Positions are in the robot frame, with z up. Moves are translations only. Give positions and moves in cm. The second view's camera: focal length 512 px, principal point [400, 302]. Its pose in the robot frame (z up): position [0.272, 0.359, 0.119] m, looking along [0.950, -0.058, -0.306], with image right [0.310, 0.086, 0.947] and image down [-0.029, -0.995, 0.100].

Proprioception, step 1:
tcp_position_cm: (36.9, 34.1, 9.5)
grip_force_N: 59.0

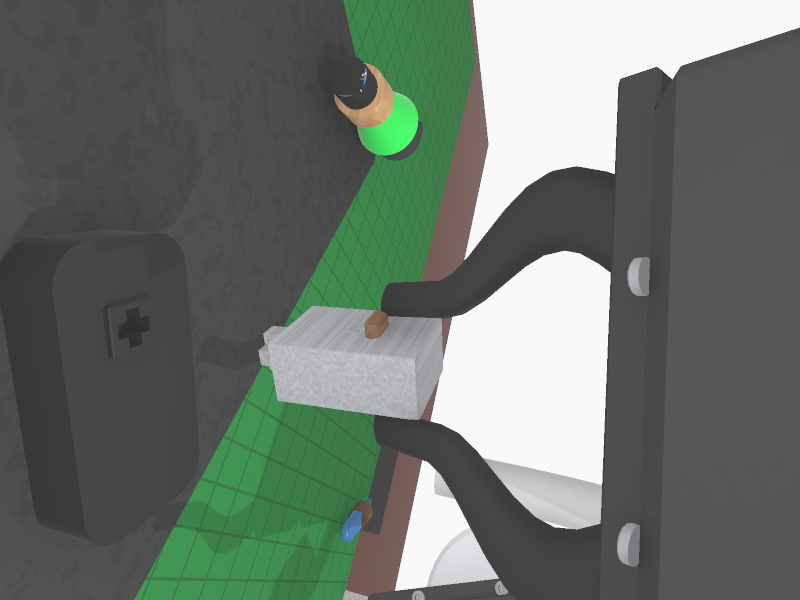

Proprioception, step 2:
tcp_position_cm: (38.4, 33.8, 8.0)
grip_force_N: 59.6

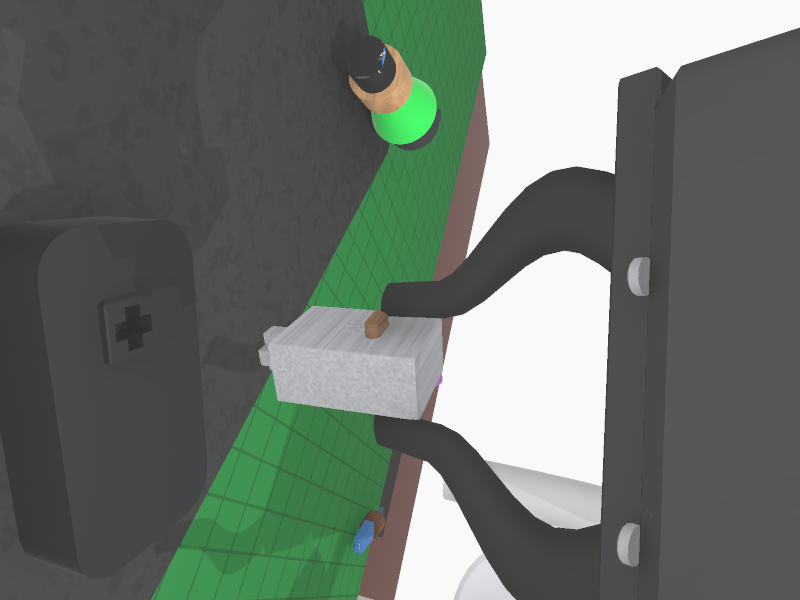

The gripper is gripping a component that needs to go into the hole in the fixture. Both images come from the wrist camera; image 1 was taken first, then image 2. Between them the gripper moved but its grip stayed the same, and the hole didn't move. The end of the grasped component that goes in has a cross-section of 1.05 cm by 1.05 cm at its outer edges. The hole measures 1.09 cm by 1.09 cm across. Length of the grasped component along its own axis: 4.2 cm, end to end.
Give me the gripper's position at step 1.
(36.9, 34.1, 9.5)
